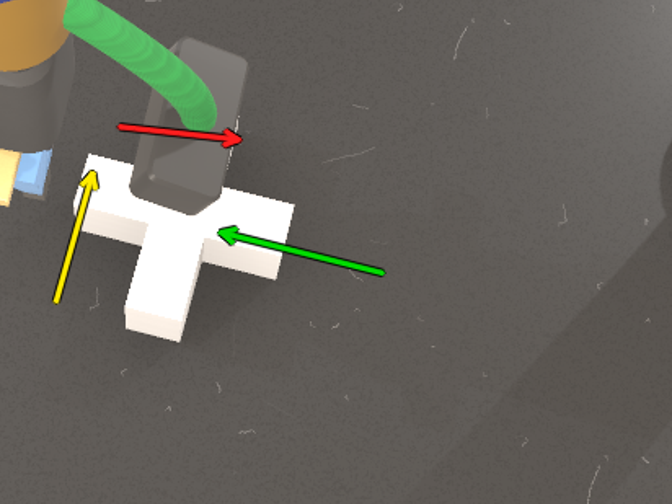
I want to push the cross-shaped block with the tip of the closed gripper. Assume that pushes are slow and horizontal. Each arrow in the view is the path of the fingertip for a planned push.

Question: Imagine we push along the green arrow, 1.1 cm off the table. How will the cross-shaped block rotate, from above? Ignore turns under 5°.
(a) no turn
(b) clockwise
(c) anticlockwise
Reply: a
